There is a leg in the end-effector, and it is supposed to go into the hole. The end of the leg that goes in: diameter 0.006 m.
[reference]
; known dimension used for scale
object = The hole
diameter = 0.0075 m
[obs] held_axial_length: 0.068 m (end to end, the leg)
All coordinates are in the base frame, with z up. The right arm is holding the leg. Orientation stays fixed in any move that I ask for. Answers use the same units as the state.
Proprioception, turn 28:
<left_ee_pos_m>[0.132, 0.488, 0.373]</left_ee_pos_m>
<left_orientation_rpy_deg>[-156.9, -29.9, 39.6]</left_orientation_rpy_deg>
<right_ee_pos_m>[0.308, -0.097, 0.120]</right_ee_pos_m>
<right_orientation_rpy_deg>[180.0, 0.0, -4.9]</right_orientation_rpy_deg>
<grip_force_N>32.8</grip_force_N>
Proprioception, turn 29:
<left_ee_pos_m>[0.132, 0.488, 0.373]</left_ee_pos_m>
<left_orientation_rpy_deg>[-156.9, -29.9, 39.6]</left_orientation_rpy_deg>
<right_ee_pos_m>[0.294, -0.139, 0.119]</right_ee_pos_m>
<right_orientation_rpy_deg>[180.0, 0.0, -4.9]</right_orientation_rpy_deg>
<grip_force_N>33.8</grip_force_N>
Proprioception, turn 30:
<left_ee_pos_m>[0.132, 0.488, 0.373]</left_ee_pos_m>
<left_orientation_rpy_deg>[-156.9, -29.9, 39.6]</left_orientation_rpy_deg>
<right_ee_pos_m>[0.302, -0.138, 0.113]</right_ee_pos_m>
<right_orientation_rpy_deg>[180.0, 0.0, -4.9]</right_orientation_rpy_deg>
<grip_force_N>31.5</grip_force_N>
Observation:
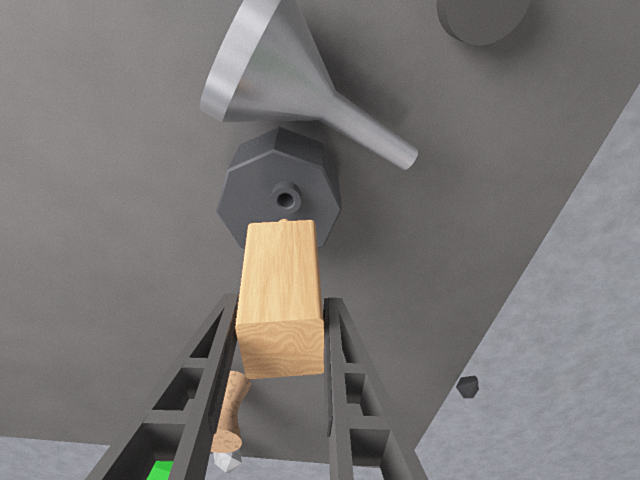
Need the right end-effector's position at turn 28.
[0.308, -0.097, 0.120]
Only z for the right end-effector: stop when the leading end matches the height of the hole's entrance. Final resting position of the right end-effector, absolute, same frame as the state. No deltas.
[0.302, -0.138, 0.094]
